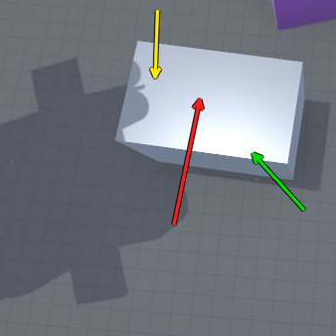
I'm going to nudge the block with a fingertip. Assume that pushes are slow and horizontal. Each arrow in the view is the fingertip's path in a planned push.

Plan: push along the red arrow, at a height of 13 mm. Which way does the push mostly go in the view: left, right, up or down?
up

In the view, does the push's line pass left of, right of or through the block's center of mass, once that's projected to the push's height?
Left of it

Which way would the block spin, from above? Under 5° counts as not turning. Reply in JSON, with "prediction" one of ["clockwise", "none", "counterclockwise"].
{"prediction": "clockwise"}
